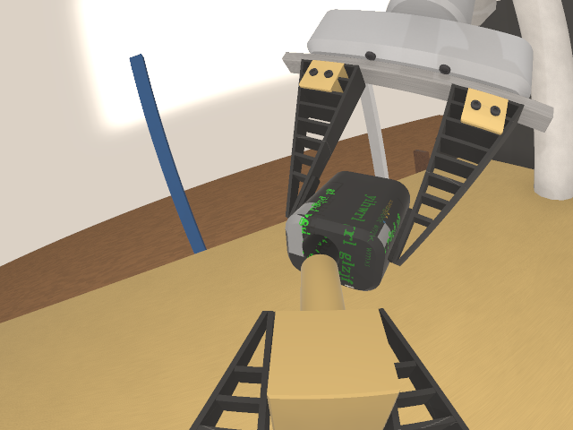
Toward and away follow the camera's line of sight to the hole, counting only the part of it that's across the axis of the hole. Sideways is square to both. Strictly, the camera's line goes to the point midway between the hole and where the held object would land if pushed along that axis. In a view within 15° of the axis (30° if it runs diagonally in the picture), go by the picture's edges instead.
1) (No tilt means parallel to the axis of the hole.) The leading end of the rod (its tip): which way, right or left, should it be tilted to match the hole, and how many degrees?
Right, 22°
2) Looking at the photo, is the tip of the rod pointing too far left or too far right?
It's pointing too far left.
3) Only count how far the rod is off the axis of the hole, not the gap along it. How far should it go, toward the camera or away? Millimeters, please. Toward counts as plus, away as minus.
+2 mm
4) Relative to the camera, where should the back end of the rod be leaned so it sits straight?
Away from the camera
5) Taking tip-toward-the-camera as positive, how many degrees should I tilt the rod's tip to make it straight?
21 degrees
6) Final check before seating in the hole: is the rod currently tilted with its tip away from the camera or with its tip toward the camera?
It is tilted with its tip 21° away from the camera.
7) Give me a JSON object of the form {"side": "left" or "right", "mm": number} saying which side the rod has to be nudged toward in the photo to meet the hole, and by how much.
{"side": "left", "mm": 4}
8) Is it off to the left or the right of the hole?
right
